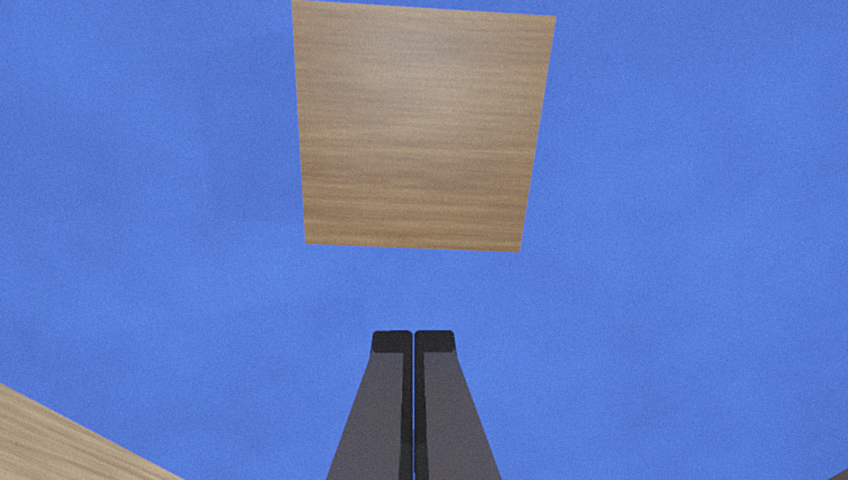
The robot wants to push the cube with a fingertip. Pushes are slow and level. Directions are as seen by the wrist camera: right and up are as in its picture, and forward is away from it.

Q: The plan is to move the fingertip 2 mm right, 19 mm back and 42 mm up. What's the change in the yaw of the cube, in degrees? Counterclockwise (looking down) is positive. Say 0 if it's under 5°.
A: 0

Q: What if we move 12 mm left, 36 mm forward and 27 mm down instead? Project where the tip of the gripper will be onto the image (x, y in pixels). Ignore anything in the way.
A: (380, 408)

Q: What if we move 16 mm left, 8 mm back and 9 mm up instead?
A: (346, 328)
